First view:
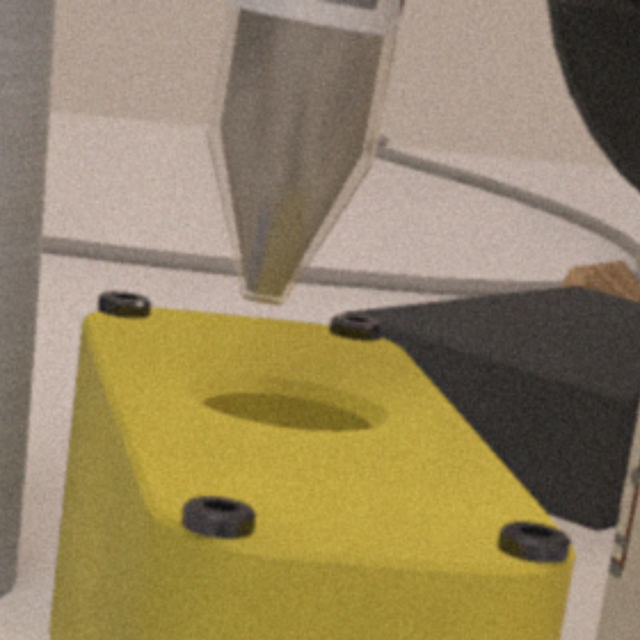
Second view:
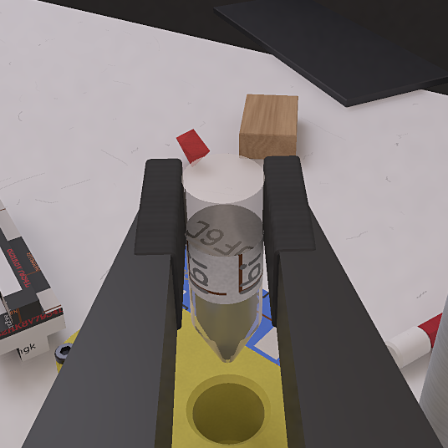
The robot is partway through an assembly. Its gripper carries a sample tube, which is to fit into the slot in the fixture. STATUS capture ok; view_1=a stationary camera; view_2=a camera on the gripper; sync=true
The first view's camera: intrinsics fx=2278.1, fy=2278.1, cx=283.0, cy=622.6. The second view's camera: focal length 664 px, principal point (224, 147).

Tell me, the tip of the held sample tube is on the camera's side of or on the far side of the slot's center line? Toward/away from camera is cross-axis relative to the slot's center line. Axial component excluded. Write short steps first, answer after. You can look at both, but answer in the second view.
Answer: The second view: tip at (227, 355), slot at (228, 408)
The first view: tip at (262, 300), slot at (288, 402)
Let g be the gap along the axis, d the offset away from the second view's camera, and s the offset to the right in the second view
s ≈ 0.0 mm
In the second view it looks 12.4 mm out along the axis: 0.62 g + 0.79 d = 12.4
In the first view it looks 10.0 mm out along the axis: 0.97 g - 0.19 d + 0.15 s = 10.0
Solving: g = 11.6 mm, d = 6.6 mm
So: Far side
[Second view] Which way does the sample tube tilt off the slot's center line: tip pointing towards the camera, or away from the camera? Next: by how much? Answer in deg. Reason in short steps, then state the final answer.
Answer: Tip at (227, 355)
50 mm back along its center line: (223, 203)
If it were straight, that would be at (224, 194)
The difference has a component of 8.7 px towards the camera
At about 2.66 px/mm, that's 8.7 / 2.66 = 3.3 mm
Its top leans asin(3.3 / 50) = 4° that way, so its tip points away from the camera
So: Away, 4°
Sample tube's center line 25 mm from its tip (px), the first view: (306, 55)
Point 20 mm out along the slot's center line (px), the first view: (314, 217)
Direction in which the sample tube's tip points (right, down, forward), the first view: [-0.18, 0.94, 0.29]
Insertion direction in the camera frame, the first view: [-0.13, 0.93, 0.33]
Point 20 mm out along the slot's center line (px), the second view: (227, 352)
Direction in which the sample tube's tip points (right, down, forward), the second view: [0.02, 0.83, 0.56]
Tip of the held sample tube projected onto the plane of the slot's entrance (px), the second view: (228, 386)
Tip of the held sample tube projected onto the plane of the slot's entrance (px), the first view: (247, 408)
